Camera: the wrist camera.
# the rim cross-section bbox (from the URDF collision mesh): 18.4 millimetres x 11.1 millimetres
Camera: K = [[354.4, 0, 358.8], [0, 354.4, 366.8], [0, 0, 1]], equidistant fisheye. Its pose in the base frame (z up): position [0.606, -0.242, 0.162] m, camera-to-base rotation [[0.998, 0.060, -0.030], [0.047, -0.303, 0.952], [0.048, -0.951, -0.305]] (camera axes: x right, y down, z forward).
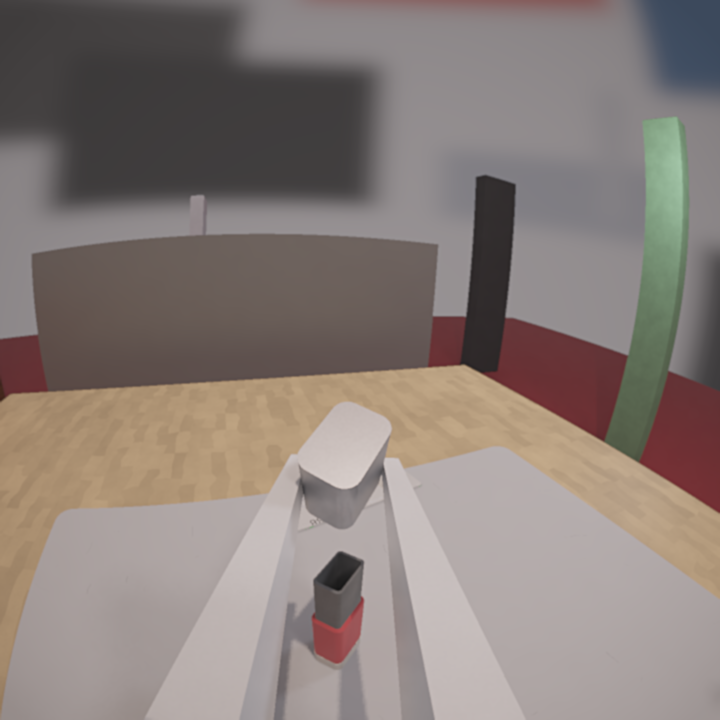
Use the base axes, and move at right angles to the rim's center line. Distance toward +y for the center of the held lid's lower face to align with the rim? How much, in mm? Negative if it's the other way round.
-6.3
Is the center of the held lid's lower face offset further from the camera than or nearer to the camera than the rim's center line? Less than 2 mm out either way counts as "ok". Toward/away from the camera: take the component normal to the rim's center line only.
further
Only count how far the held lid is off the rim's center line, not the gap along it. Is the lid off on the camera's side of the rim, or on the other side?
the other side
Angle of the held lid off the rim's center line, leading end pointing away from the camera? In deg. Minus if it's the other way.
+26
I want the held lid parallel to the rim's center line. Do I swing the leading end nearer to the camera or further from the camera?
nearer
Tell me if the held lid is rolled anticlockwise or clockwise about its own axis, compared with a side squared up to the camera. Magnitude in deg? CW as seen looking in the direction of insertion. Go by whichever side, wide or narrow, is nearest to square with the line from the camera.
28° clockwise
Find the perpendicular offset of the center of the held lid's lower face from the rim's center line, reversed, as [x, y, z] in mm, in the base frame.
[-0.2, -6.3, 0.0]
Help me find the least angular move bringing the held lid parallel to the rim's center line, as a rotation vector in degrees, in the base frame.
[-26, -2, 0]
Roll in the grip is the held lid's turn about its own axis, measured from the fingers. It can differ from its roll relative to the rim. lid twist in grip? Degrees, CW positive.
+29°
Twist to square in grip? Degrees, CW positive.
-29°
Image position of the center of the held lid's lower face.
(343, 491)
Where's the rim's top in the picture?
(339, 571)
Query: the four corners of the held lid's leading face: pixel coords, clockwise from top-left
(340, 452), (384, 474), (347, 535), (299, 508)
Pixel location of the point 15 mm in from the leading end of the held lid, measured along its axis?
(344, 467)
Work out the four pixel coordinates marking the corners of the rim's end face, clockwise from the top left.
(339, 549), (366, 560), (339, 595), (310, 581)
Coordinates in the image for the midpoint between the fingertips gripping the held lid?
(344, 461)
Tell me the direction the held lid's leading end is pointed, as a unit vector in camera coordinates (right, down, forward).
[-0.06, 0.72, 0.69]
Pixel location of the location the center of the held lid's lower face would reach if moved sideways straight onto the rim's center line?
(341, 504)
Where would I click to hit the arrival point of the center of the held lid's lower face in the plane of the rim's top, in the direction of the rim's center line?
(341, 558)
